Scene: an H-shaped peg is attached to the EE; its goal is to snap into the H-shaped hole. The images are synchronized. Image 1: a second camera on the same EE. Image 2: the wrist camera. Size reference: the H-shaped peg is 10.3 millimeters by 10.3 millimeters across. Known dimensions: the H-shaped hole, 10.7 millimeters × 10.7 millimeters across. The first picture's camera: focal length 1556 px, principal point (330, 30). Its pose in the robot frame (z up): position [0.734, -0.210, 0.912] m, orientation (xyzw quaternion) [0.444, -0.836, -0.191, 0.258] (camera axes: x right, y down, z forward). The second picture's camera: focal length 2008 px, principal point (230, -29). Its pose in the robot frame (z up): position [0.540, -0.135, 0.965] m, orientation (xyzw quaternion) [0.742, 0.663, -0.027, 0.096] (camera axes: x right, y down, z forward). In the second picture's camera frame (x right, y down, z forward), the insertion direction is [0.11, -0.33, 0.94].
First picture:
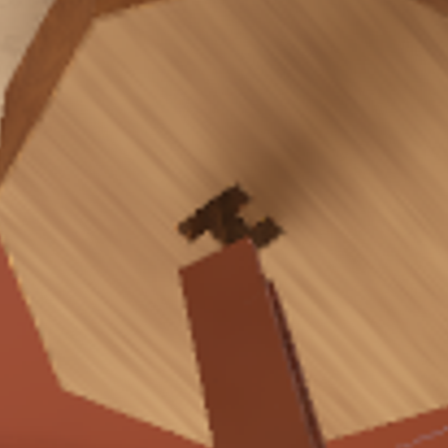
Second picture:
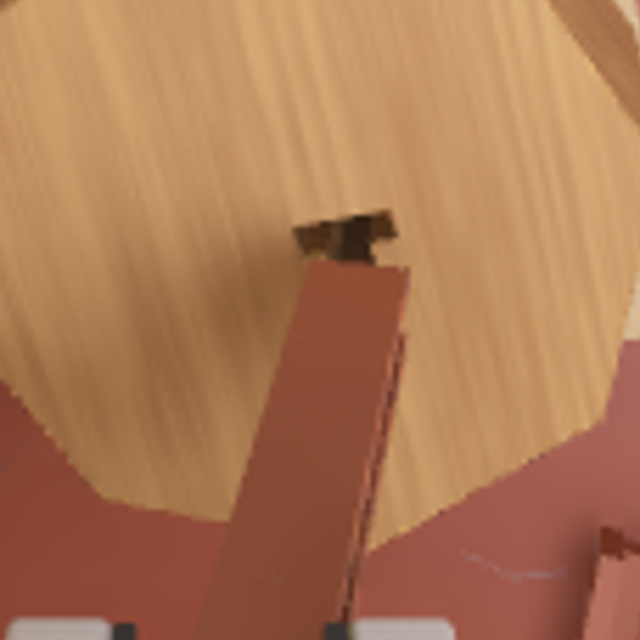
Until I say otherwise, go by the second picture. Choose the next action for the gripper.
Tilt the H-shaped peg's tail end 4° right, pivoting on its tip. Roll it 14° counterclockwise, as seen from its tail end. Shift the H-shaped peg 1.2 mm left and 0.9 mm to the far side. Then push it straight in.
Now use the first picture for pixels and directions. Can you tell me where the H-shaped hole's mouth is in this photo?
(229, 231)
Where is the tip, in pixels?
(229, 282)
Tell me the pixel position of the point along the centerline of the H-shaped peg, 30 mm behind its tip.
(261, 410)
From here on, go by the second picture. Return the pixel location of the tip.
(358, 308)
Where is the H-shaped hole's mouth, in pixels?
(352, 263)
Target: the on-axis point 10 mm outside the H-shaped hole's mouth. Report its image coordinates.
(347, 308)
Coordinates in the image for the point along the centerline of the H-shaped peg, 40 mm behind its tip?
(298, 545)
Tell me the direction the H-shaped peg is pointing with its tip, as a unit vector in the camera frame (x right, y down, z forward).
[0.19, -0.35, 0.92]
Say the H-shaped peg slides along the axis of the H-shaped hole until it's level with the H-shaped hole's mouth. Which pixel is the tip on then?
(363, 257)
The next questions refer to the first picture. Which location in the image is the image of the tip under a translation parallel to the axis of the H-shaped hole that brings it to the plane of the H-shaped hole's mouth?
(224, 239)
